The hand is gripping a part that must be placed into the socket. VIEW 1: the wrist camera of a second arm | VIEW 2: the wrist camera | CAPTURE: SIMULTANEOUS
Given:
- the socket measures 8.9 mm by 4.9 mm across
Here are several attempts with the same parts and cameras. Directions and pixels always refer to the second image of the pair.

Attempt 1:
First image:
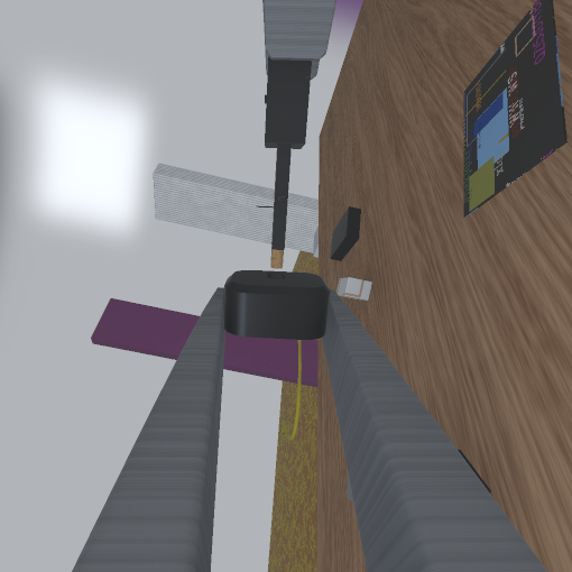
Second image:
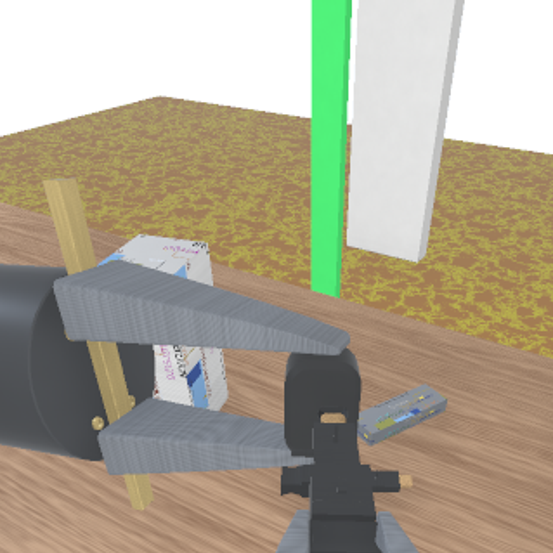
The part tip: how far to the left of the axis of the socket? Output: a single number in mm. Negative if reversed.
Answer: 0.0

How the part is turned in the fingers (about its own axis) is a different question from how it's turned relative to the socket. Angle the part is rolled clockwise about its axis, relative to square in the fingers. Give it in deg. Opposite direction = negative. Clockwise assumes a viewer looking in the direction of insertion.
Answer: 0

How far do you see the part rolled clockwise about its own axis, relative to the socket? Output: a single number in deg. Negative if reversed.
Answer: 0

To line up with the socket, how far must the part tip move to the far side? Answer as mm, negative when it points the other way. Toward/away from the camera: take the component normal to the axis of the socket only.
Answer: 0.0
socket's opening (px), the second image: (332, 414)

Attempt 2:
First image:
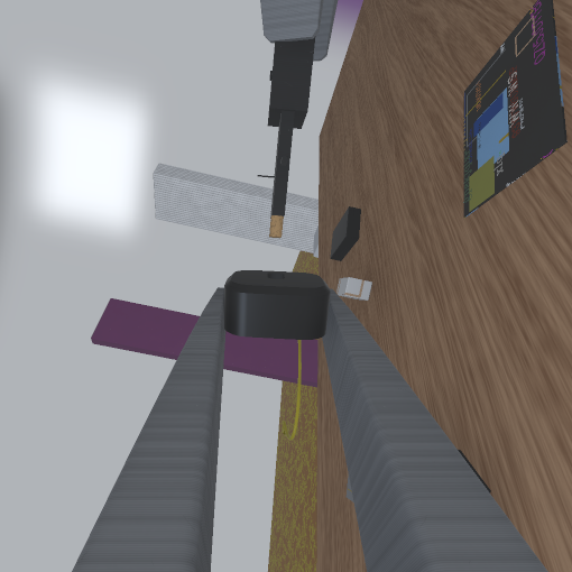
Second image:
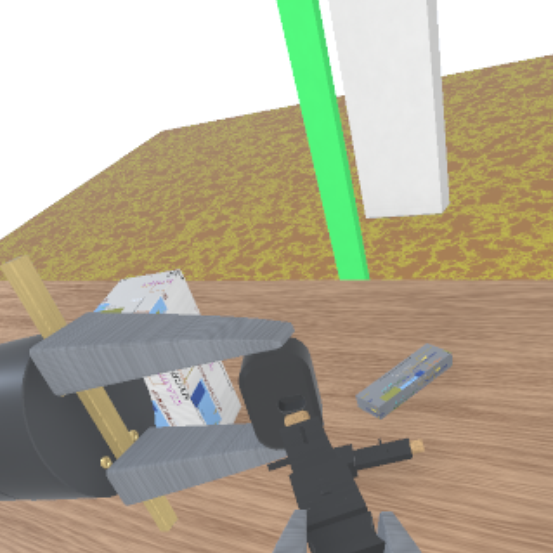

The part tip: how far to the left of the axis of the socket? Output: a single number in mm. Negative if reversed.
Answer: -1.7

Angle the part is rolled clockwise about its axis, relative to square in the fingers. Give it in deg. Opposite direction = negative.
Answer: -17

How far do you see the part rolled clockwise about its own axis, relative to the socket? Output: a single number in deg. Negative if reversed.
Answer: -1

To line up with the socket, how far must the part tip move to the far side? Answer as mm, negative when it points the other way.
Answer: 1.5
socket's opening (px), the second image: (291, 404)

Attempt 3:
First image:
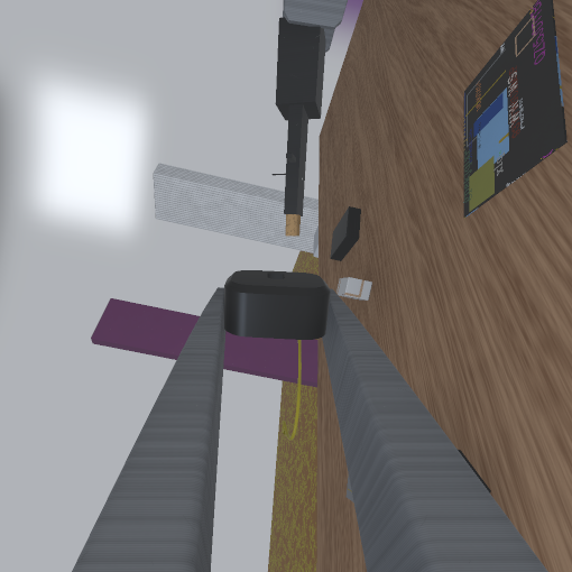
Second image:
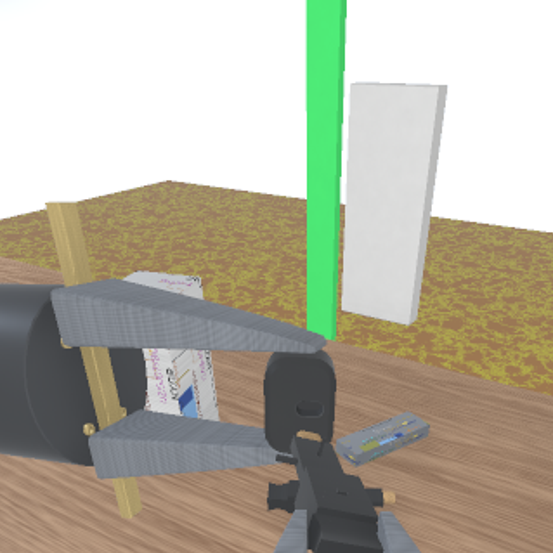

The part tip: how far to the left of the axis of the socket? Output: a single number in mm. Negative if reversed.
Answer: 0.5

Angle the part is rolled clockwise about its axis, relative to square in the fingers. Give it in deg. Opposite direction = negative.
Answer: 14

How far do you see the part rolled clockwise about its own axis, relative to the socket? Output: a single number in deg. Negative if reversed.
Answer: 14

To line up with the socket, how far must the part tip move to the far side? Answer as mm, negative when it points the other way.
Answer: -4.5
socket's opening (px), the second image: (309, 409)

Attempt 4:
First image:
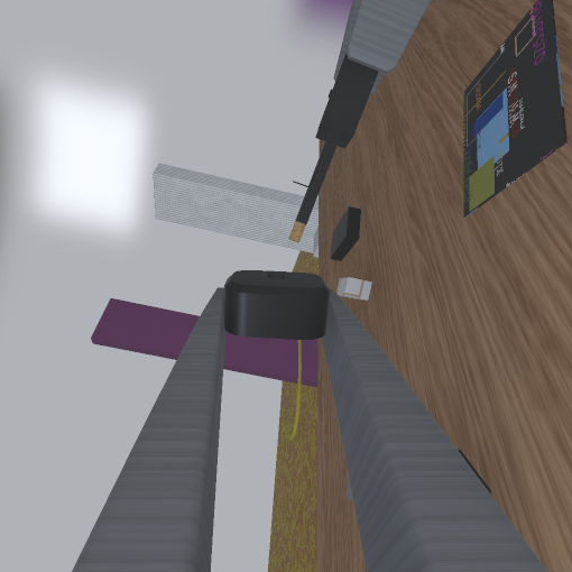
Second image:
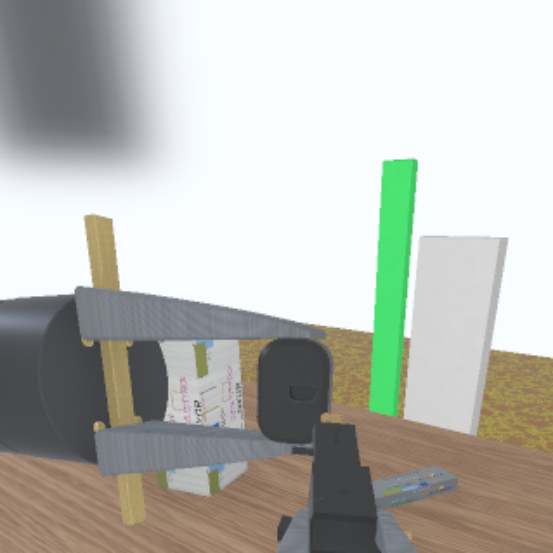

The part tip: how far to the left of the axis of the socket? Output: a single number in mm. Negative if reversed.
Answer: -11.0

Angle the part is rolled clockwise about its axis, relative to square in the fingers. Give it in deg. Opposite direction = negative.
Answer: 4

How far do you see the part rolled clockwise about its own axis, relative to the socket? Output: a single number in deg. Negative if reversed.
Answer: 4

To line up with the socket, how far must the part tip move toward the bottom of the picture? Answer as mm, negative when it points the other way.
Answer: -6.5
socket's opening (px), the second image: (302, 393)

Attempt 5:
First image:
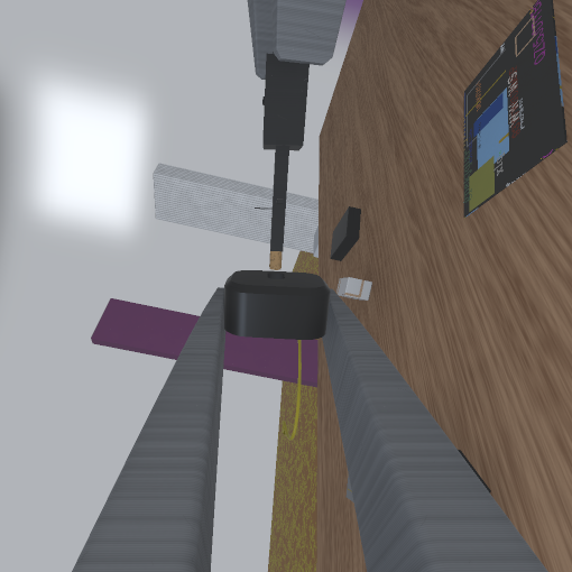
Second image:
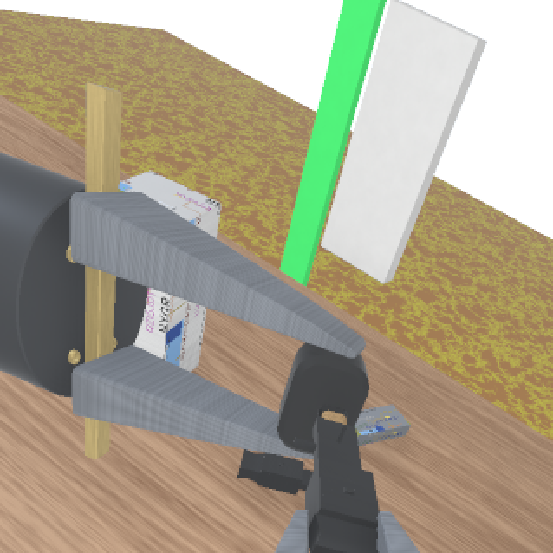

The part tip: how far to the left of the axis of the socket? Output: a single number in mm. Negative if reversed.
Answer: -0.3

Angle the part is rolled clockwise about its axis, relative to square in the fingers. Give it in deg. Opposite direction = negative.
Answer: 16

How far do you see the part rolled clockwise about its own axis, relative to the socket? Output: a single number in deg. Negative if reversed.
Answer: 0

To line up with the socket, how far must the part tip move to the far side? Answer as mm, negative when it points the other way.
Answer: 0.3
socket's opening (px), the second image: (332, 414)
